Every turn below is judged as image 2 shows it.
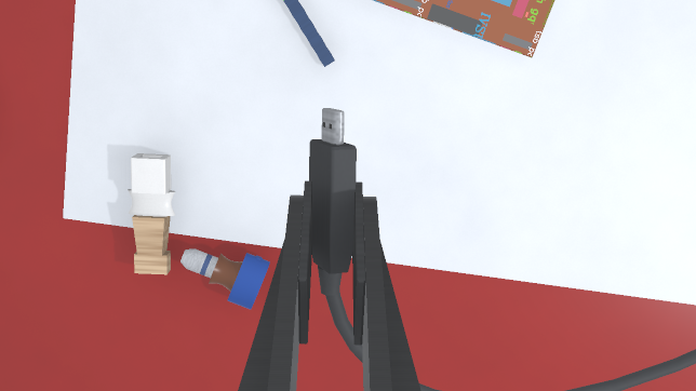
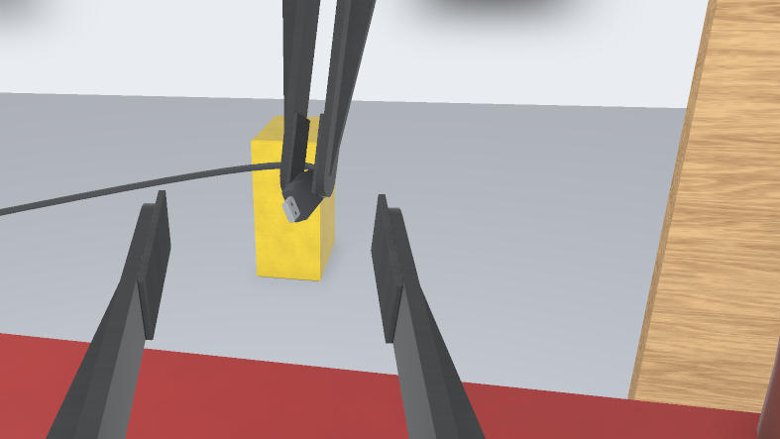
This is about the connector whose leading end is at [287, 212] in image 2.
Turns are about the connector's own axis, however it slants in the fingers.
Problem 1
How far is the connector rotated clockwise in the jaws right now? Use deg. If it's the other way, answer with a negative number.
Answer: -23
